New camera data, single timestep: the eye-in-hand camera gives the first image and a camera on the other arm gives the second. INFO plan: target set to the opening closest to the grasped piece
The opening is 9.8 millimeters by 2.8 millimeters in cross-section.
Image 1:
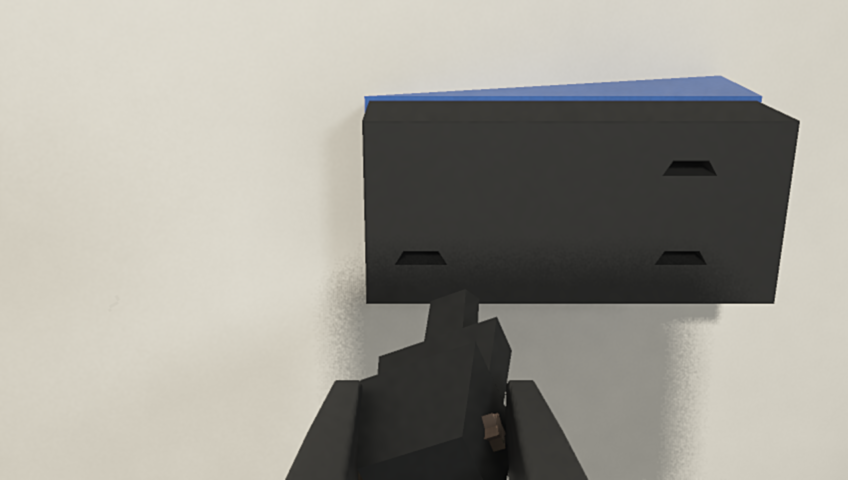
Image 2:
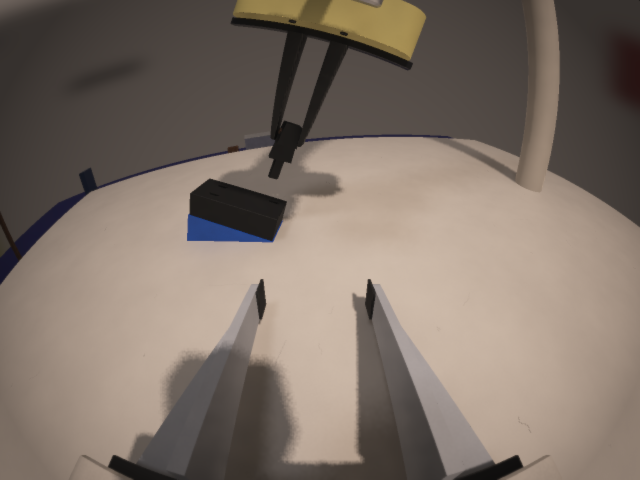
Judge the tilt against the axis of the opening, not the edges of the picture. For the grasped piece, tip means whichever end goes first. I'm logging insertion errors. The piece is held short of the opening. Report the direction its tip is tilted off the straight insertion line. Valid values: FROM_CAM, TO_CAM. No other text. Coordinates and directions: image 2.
TO_CAM
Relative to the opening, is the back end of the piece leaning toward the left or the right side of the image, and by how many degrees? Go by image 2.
Toward the right side, 5 degrees
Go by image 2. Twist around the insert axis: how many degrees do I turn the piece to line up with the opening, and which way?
23°, clockwise
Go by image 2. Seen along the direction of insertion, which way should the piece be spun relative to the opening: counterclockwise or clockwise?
It should be spun clockwise.
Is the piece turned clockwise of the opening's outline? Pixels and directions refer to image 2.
No.
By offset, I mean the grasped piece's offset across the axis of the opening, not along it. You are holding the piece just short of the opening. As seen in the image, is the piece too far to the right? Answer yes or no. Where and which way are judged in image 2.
No
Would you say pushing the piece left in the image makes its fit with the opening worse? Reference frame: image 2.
Yes
